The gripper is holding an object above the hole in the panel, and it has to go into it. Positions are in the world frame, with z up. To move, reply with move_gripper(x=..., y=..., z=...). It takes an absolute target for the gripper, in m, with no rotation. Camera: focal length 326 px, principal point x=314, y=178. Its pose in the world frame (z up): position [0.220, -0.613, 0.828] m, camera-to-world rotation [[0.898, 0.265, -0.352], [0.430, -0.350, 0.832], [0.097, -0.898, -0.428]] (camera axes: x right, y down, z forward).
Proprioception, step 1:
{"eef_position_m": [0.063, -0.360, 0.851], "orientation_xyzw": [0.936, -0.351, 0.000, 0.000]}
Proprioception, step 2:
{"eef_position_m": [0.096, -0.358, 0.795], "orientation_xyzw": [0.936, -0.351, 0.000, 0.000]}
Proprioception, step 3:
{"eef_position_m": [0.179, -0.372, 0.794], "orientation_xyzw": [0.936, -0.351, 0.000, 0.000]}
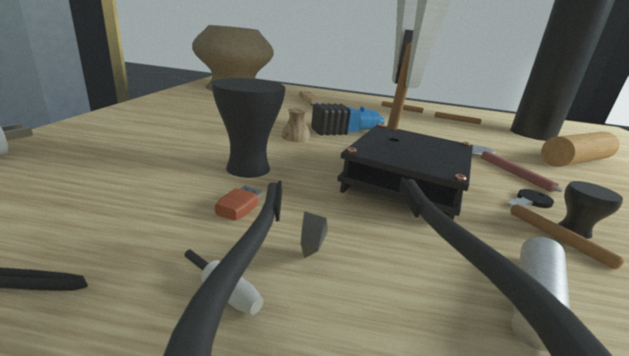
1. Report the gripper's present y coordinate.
-0.372 m

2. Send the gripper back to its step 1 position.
move_gripper(x=0.063, y=-0.360, z=0.851)

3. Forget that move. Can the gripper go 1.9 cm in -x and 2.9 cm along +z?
move_gripper(x=0.160, y=-0.372, z=0.823)
